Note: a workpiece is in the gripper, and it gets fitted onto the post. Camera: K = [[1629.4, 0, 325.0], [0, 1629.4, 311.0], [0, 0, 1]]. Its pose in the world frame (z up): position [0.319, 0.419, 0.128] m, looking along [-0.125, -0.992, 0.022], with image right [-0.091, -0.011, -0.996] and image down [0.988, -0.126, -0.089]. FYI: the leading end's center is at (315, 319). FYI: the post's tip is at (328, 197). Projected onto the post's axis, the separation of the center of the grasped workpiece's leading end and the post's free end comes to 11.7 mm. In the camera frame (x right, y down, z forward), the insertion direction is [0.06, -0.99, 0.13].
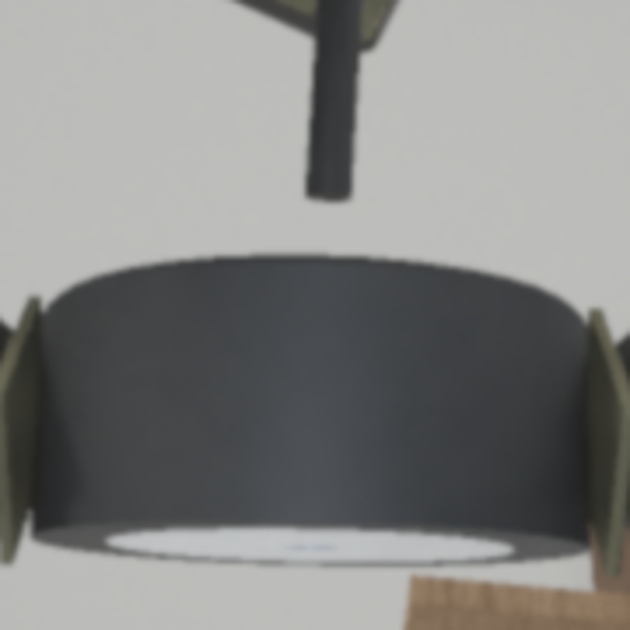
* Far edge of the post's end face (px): (327, 202)
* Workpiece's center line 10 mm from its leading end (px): (312, 444)
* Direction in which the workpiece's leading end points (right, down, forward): [0.02, -0.98, 0.22]
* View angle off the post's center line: 79°
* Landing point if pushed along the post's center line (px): (324, 175)

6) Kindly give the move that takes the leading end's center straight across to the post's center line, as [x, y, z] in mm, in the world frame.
[0.0, -9.2, -0.2]

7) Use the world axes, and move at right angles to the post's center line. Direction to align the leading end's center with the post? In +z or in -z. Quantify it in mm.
-z, 0.2 mm

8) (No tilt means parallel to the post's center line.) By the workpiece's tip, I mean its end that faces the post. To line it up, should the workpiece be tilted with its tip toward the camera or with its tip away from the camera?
Tilt it 5° with its tip toward the camera.

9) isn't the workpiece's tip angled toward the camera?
no

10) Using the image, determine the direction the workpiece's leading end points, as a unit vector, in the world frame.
[-0.99, -0.09, 0.07]

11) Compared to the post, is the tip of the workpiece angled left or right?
Left.

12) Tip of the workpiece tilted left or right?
Left

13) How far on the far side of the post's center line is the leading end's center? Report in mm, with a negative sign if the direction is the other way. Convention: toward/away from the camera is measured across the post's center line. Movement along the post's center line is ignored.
-9.2
